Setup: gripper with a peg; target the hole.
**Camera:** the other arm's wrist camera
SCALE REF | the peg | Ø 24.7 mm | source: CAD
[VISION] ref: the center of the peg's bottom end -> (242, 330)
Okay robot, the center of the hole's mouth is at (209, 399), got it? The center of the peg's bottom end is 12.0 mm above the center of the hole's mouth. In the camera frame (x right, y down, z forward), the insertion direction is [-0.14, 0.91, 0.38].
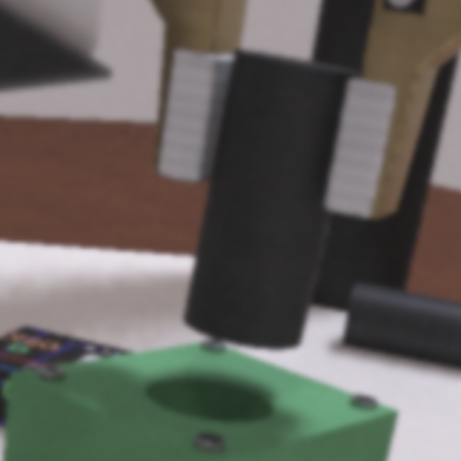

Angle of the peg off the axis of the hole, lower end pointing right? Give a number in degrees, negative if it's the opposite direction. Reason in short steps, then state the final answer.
Lower end at (242, 330)
50 mm back along its center line: (297, 74)
If it were straight, that would be at (287, 72)
The difference has a component of 9.5 px right
At about 5.35 px/mm, that's 9.5 / 5.35 = 1.8 mm
Its back end leans asin(1.8 / 50) = 2° that way, so its lower end points left
Final answer: -2
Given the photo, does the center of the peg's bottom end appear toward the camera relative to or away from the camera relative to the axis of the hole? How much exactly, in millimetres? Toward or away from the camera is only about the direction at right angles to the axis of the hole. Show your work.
Lower end at (242, 330), hole at (209, 399)
Gap along the axis ≈ 12.0 mm
Pushed straight in, it lands at (232, 386)
Its miss has a component of 16.8 px away from the camera
Scale that way ≈ 1.45 px/mm
Offset = 16.8 / 1.45 = 11.6 mm
Final answer: Away, 11.6 mm
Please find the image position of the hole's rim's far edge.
(213, 381)
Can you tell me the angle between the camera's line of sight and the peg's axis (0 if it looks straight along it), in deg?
75°
